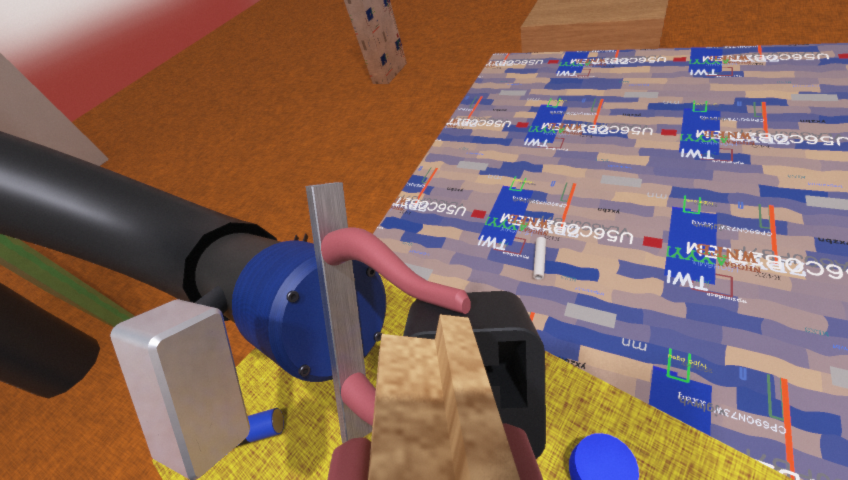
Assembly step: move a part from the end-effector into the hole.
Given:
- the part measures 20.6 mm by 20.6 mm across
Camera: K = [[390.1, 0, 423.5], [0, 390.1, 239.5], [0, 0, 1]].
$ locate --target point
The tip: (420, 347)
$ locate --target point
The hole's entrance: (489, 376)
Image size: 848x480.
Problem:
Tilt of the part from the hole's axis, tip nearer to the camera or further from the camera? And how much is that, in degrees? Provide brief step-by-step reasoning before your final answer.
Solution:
If it were straight, the part would be seen about 28° from end-on
It's seen about 35° from end-on
Its back end leans 35 - 28 = 7° further from the camera, so its tip points nearer to the camera
Answer: 7 degrees nearer

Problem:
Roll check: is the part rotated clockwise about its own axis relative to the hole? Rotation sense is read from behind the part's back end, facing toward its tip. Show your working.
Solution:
Across its tip, its midline runs from (383, 343) to (457, 350)
Matched to the hole, that would run from (383, 350) to (458, 343)
So it's rolled about 14° clockwise
Answer: yes

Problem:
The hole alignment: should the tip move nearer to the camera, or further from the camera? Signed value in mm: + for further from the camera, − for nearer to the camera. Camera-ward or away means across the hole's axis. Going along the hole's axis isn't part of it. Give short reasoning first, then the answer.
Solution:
Tip at (420, 347), hole at (489, 376)
Gap along the axis ≈ 9.1 mm
Pushed straight in, it lands at (423, 331)
Its miss has a component of 46.4 px nearer to the camera
Scale that way ≈ 3.27 px/mm
Offset = 46.4 / 3.27 = 14.2 mm
Answer: 14.2
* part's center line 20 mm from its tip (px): (425, 403)
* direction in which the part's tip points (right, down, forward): [-0.06, -0.33, 0.94]
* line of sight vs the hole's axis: 32 degrees
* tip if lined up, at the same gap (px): (492, 395)
